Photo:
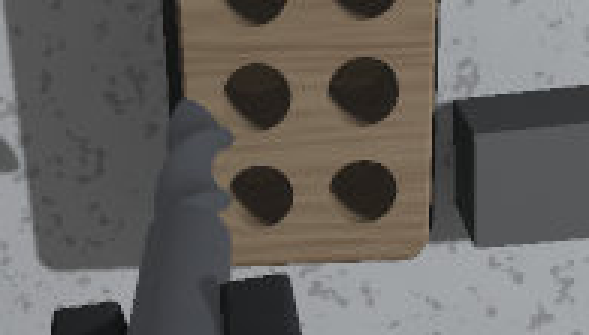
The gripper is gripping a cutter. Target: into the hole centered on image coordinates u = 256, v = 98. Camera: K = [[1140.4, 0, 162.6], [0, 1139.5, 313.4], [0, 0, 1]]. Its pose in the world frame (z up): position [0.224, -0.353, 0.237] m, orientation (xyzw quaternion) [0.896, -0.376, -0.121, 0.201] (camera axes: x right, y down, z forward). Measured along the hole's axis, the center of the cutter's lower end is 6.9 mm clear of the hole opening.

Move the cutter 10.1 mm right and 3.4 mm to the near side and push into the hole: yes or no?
Yes. It's already straight, so go ahead.
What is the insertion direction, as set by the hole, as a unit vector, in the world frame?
[0.00, 0.00, -1.00]
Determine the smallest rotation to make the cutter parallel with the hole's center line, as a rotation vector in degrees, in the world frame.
[0, 0, 0]
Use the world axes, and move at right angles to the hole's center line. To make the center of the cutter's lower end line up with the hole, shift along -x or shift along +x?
+x
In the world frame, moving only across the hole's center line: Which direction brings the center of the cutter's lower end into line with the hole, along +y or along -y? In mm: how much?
-y, 5.1 mm
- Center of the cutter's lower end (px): (201, 124)
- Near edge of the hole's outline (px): (258, 63)
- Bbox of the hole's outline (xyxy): [221, 63, 291, 131]
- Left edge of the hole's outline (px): (221, 96)
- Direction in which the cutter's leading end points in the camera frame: [0.06, -0.45, 0.89]
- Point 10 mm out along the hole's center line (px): (256, 113)
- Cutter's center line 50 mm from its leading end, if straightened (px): (190, 226)
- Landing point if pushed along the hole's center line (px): (202, 113)
